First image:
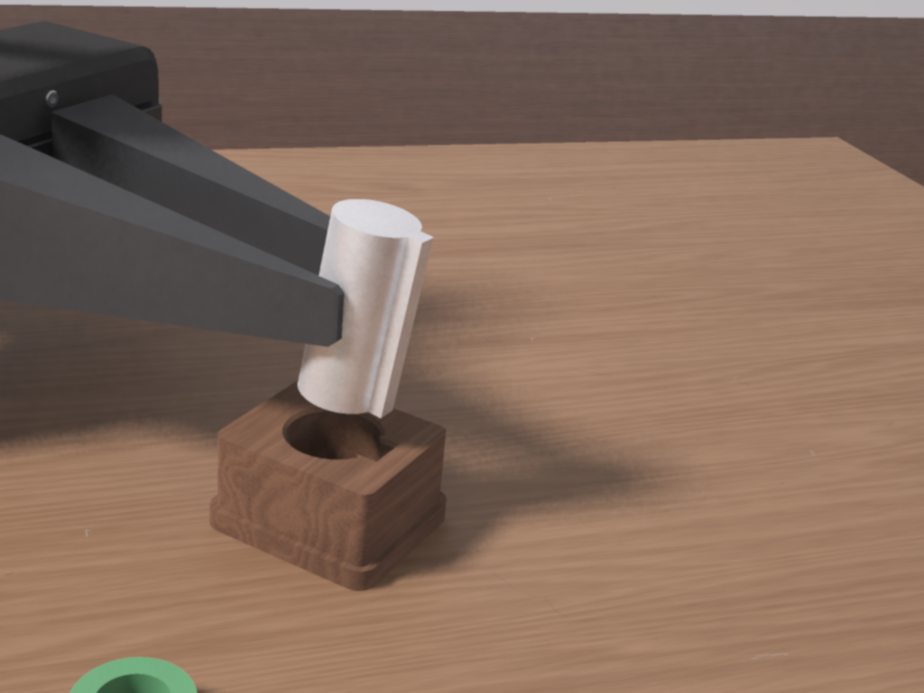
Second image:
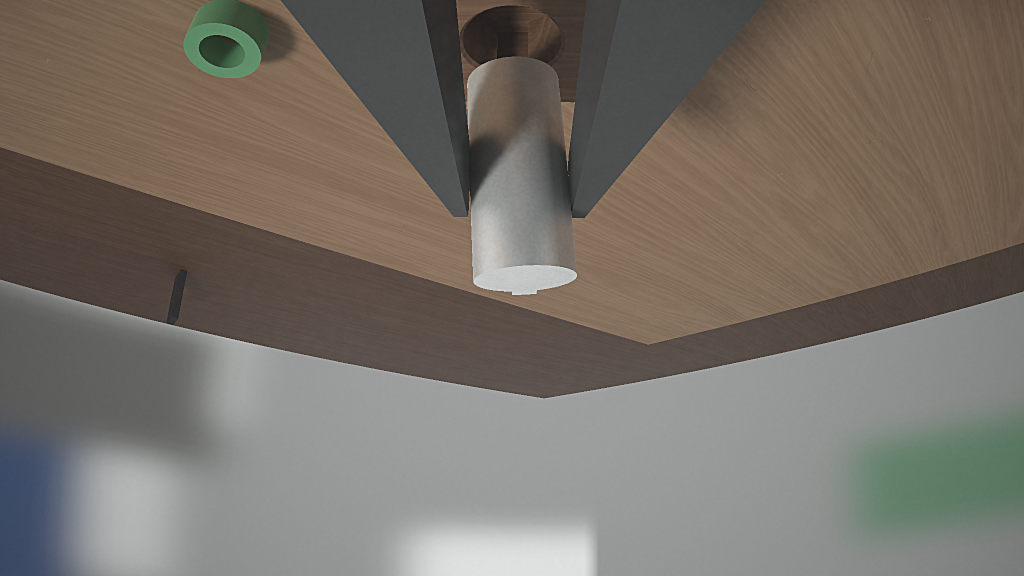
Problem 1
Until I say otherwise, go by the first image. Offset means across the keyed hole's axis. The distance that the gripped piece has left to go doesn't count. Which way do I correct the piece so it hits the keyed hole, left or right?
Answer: left

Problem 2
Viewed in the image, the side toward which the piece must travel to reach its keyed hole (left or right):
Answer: Left

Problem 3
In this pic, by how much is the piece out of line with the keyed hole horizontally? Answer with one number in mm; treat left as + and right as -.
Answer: -1.0 mm

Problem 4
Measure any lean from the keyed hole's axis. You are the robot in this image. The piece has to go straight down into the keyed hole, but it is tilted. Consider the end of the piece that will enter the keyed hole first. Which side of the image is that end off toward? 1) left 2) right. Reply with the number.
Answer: 1
